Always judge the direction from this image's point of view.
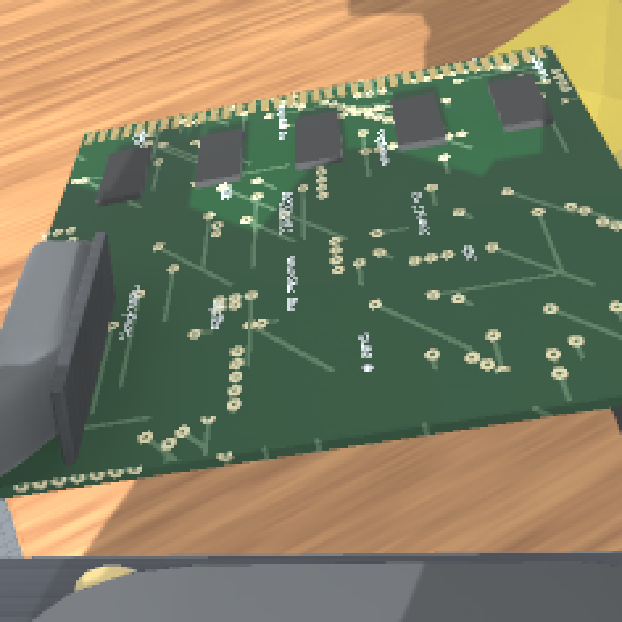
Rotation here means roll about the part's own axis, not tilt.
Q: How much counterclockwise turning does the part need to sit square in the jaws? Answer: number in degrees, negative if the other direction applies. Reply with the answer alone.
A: -11
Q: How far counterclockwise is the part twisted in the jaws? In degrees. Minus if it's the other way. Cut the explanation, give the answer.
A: 11
